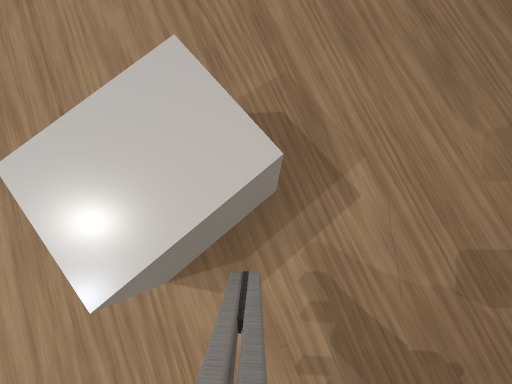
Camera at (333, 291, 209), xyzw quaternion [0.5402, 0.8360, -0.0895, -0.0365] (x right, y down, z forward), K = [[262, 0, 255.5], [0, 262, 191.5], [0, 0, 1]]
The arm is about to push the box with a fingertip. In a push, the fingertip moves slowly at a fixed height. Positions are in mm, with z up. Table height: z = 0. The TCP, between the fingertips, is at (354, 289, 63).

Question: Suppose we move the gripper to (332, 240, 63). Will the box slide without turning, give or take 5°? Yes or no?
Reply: Yes

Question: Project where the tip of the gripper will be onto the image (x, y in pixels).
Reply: (183, 202)

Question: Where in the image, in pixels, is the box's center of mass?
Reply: (169, 181)

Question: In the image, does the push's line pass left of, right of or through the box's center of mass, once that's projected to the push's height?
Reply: Through it

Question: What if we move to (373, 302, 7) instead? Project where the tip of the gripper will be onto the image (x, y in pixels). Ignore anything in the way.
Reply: (255, 299)

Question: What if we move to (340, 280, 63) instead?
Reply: (240, 245)
